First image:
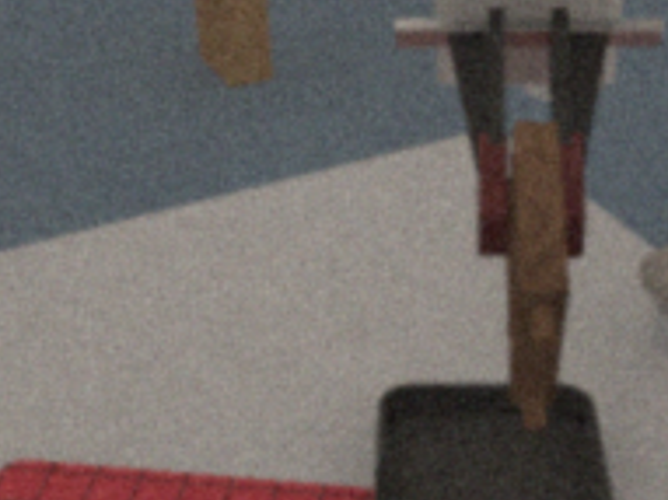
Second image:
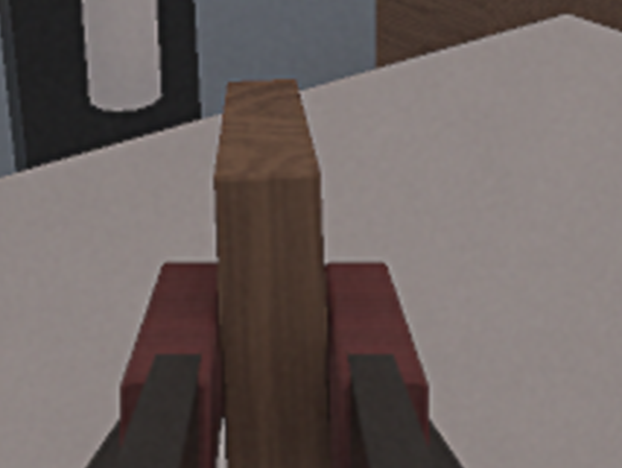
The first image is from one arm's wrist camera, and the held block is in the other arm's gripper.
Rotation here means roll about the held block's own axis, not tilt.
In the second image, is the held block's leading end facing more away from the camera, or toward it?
Away
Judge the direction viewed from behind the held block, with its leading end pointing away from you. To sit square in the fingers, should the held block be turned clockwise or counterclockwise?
Clockwise
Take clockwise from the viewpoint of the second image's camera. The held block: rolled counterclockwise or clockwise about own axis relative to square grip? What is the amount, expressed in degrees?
Counterclockwise, 2°
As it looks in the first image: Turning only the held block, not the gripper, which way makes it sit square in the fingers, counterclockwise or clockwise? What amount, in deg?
Counterclockwise, 2°
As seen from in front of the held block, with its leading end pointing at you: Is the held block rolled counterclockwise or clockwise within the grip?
Clockwise
